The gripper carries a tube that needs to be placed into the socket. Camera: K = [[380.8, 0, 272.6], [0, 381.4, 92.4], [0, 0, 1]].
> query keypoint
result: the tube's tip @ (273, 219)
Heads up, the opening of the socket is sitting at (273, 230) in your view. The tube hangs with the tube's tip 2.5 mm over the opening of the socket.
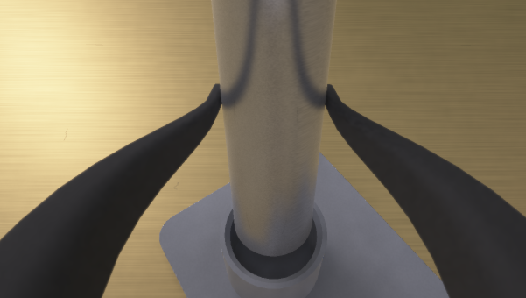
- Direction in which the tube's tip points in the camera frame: [0.00, 0.79, 0.62]
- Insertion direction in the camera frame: [-0.01, 0.68, 0.73]
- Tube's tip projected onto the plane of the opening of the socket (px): (273, 222)
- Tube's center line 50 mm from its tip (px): (273, 128)
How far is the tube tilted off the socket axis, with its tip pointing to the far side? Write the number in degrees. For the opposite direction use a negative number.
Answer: -9
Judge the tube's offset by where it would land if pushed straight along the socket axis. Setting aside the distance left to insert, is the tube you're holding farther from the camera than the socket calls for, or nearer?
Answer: Farther
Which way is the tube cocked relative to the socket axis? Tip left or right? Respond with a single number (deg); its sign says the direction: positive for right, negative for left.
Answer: 1
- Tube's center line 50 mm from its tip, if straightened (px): (274, 146)
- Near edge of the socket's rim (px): (272, 277)
